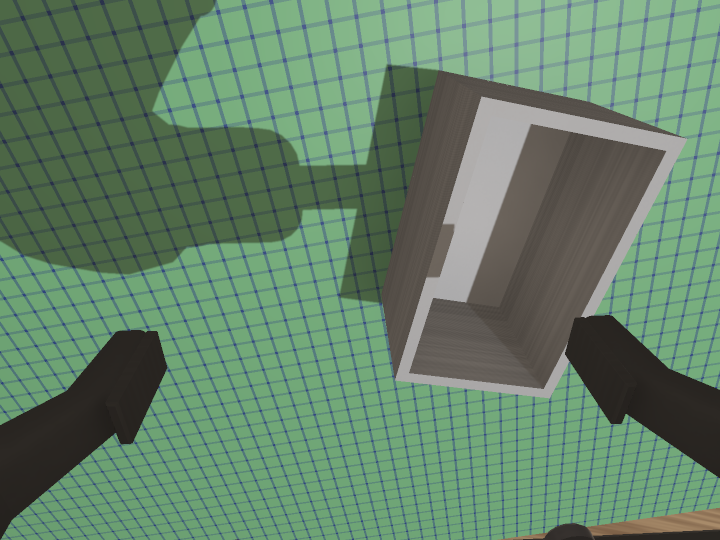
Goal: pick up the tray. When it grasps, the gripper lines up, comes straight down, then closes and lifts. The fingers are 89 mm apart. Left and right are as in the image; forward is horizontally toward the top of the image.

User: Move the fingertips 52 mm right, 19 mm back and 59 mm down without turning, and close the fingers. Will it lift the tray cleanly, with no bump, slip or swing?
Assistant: Yes
